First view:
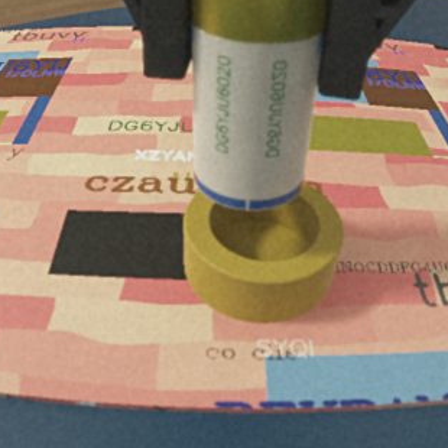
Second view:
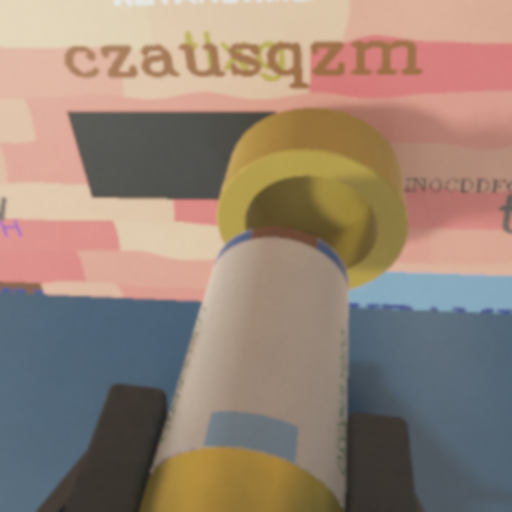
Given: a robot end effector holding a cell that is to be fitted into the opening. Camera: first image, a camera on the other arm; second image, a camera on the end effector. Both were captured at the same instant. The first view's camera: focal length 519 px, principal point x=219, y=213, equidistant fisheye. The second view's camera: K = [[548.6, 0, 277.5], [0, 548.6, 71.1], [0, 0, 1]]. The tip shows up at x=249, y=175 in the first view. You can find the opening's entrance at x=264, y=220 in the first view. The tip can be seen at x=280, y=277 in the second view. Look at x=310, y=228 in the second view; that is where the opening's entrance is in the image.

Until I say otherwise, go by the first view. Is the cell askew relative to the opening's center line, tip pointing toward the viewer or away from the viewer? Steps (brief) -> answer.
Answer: If it were straight, the cell would be seen about 52° from end-on
It's seen about 53° from end-on
Its tail end leans 53 - 52 = 1° away from the viewer, so its tip points toward the viewer
So: Toward

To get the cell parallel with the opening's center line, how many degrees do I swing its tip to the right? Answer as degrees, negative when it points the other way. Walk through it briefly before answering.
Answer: Tip at x=249, y=175
30 mm back along its center line: x=255, y=58
If it were straight, that would be at x=258, y=60
The difference has a component of 3.2 px to the left
At about 4.92 px/mm, that's 3.2 / 4.92 = 0.7 mm
Its tail end leans asin(0.7 / 30) = 1° that way, so its tip points to the right
So: -1
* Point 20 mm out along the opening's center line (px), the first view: x=272, y=156
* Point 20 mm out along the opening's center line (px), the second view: x=304, y=307
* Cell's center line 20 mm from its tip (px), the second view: x=265, y=374
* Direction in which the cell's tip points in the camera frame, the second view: [0.13, -0.44, 0.89]
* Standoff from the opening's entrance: 13.8 mm
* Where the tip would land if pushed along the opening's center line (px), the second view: x=287, y=226
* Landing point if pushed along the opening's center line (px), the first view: x=245, y=218
